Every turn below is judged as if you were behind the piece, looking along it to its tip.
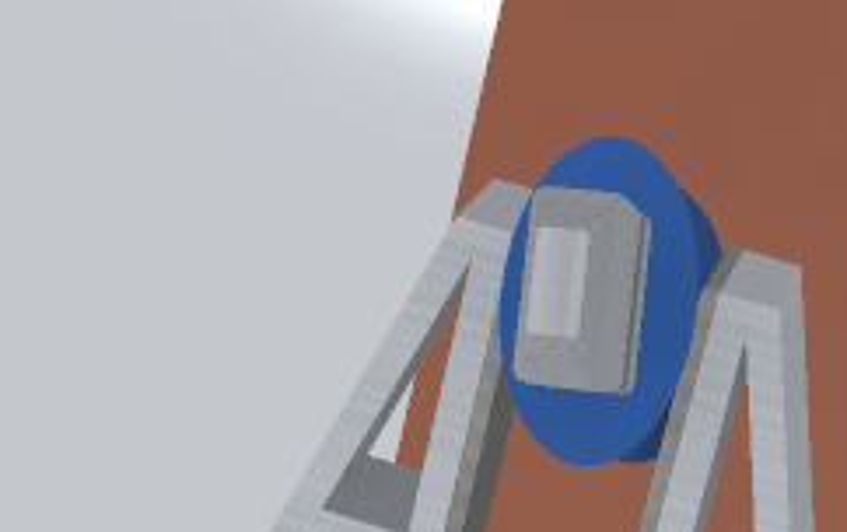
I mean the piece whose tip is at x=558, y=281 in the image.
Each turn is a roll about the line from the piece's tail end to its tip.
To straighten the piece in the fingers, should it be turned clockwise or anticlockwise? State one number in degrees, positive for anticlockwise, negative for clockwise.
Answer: +10

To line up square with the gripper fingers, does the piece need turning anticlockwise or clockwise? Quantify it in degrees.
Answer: anticlockwise, 10 degrees
